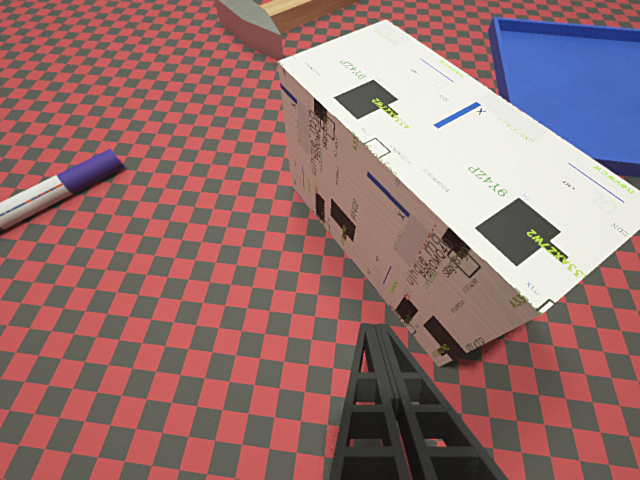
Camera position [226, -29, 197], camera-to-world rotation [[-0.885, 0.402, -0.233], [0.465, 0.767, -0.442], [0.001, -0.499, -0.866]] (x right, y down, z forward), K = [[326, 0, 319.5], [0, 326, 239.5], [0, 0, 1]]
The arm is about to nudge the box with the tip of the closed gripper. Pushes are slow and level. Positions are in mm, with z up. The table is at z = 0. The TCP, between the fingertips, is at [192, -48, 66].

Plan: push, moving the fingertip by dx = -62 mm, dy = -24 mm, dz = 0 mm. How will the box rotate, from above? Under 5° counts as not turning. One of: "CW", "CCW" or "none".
CCW
